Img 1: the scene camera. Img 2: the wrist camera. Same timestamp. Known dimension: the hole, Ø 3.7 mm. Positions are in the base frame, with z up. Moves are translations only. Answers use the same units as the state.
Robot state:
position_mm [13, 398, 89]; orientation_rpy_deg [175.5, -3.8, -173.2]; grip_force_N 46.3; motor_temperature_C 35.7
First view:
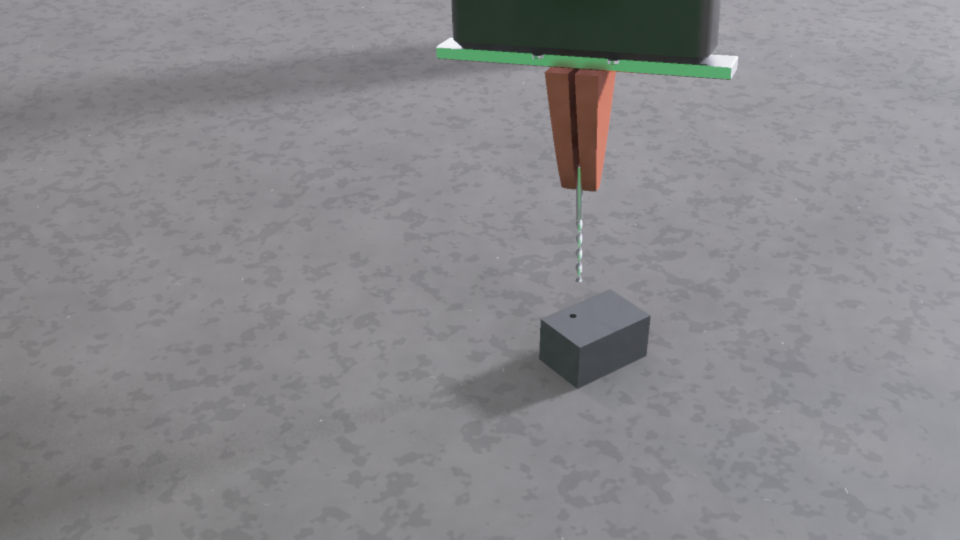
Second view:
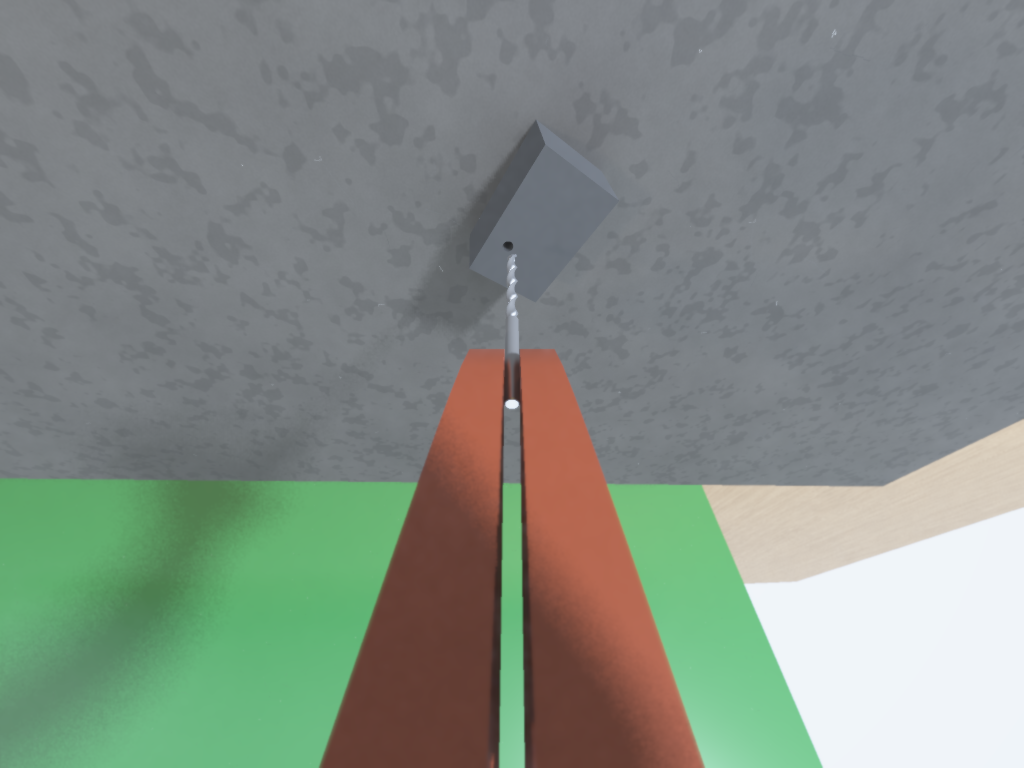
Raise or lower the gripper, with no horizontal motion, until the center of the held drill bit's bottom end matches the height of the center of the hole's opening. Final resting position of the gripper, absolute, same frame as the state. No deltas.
[13, 398, 72]

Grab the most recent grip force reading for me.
46.3 N
